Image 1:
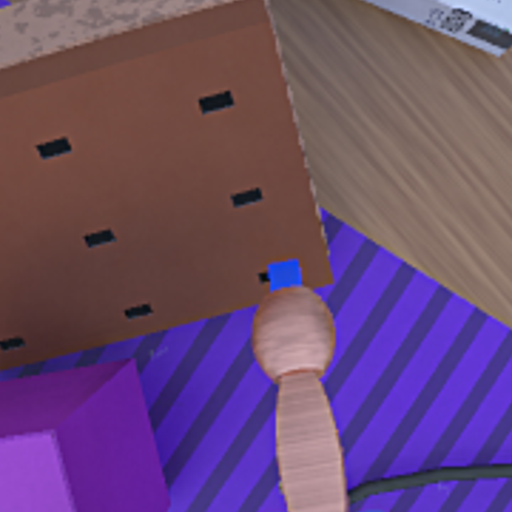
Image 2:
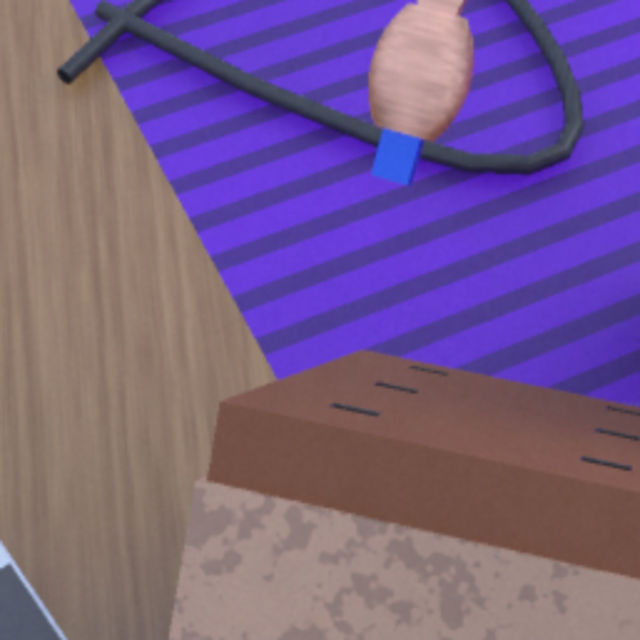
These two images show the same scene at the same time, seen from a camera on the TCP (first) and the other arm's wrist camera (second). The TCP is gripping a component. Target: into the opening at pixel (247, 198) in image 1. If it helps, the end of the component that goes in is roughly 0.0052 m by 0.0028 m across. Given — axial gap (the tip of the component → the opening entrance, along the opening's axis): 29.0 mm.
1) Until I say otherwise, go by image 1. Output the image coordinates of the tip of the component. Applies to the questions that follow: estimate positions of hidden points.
[283, 266]
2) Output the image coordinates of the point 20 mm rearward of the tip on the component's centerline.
[296, 360]
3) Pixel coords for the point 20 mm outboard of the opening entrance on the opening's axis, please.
[264, 269]
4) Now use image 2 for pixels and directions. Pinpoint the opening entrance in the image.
[396, 387]
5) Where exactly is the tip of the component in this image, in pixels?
[391, 180]
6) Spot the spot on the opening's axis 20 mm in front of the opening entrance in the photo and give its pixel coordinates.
[421, 250]
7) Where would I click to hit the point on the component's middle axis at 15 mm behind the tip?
[421, 71]
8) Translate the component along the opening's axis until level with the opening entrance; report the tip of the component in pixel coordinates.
[353, 389]
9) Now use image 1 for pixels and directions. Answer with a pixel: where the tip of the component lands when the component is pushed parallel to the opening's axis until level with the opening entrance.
[256, 158]
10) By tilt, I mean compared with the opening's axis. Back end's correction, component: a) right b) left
a
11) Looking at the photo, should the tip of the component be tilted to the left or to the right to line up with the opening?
To the left.
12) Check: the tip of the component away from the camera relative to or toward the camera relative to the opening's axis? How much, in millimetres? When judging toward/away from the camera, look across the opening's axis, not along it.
10 mm toward
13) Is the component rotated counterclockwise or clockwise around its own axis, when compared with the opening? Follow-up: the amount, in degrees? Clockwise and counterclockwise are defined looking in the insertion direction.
Unclear from this view: somewhere between 20° clockwise and 17° counterclockwise. A closer look or another angle would help.
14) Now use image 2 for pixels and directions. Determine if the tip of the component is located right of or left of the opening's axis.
Left
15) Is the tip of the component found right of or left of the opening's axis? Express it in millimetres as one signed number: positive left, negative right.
6
